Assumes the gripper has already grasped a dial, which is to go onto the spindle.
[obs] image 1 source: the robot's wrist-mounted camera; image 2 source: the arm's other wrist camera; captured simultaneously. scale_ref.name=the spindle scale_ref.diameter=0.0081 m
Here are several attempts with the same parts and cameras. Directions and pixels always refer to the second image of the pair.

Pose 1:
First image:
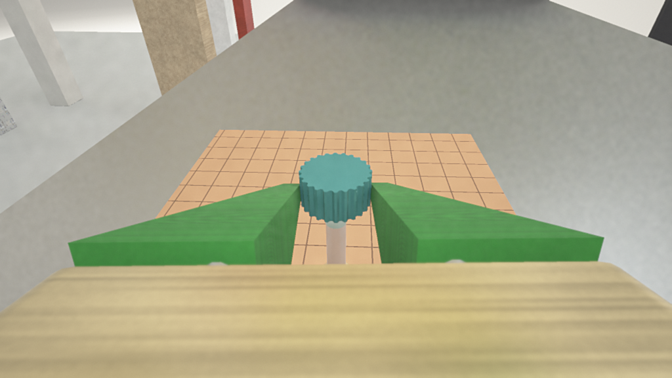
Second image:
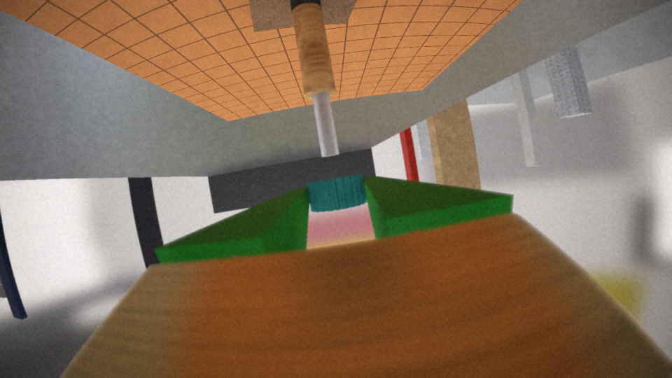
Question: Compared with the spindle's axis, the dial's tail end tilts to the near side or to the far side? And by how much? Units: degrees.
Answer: 0 deg
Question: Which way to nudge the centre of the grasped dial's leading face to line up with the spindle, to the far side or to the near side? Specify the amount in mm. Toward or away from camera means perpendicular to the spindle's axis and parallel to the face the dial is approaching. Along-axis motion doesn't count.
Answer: 0.0 mm
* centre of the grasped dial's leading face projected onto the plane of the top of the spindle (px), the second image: (330, 155)

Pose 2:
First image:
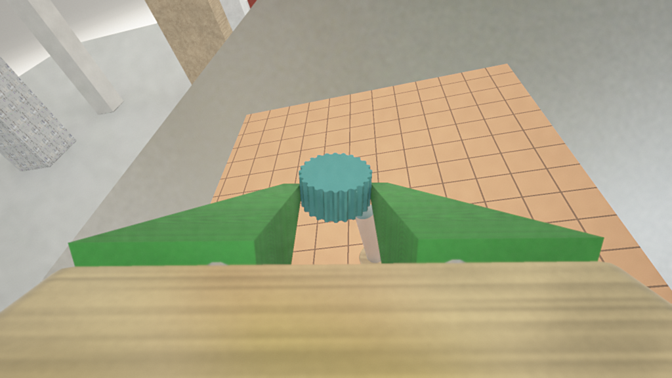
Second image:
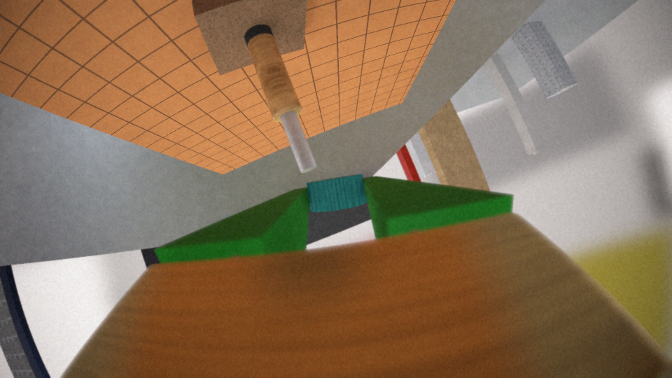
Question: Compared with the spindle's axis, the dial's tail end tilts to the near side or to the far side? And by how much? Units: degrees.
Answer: far side, 9 deg
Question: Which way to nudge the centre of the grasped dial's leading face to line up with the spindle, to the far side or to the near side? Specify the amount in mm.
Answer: far side, 0.4 mm
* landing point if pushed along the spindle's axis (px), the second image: (327, 161)

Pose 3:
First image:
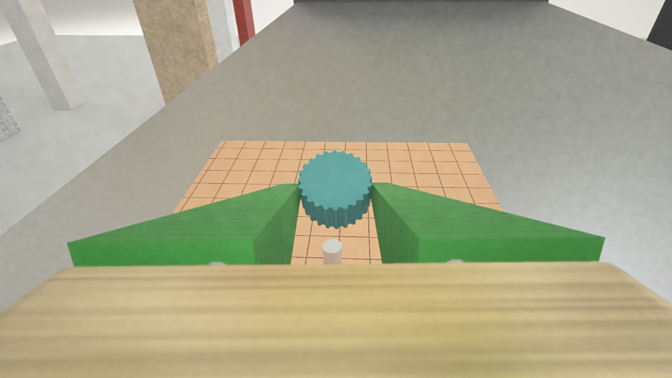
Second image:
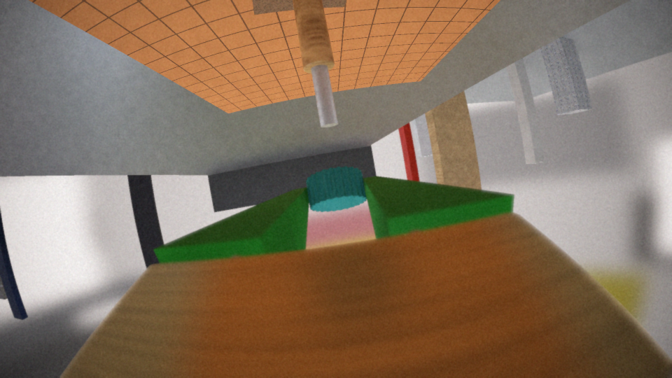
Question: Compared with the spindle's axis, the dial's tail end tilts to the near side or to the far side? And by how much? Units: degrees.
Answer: near side, 20 deg
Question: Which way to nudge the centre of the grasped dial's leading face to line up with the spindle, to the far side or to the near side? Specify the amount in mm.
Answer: near side, 0.8 mm
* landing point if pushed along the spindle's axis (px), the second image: (325, 126)

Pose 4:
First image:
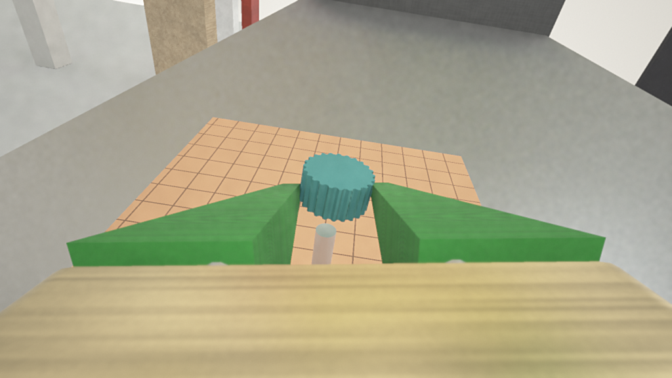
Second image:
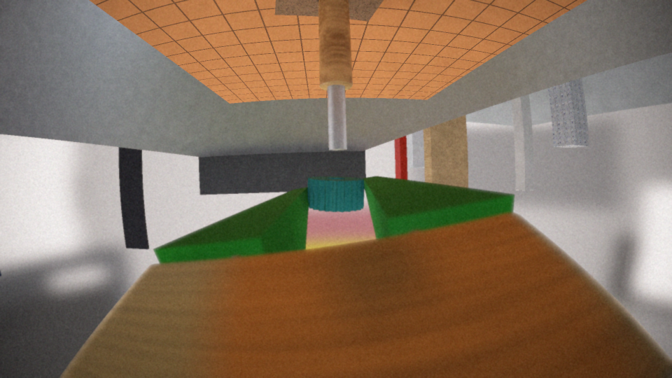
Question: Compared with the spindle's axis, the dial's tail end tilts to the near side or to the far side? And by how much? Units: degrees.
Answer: far side, 3 deg
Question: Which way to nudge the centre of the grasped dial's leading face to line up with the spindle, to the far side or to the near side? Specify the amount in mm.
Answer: near side, 2.5 mm
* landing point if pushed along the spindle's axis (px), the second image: (335, 150)
